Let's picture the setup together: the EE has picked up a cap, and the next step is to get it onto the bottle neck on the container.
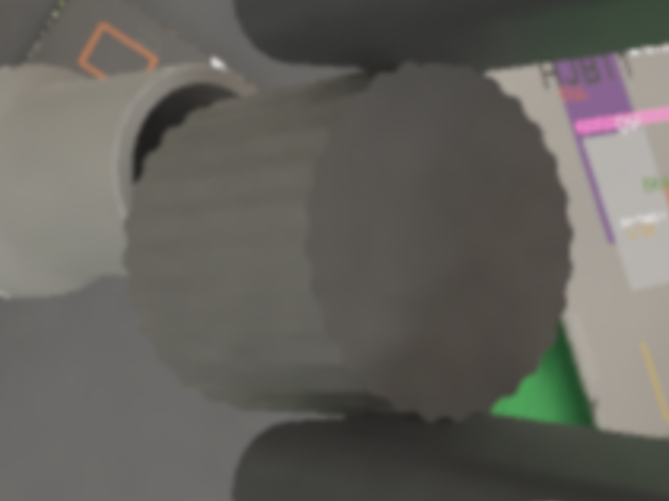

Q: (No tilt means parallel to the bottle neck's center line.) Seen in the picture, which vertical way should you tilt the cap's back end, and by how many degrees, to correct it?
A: Down, 3°
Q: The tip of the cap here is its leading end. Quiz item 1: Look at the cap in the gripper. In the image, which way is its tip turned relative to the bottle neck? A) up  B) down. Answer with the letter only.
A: B
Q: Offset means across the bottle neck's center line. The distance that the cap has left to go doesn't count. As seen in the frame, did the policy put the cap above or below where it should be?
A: Below
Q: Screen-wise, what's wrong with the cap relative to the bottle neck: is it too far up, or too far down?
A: It's too far down on the screen.
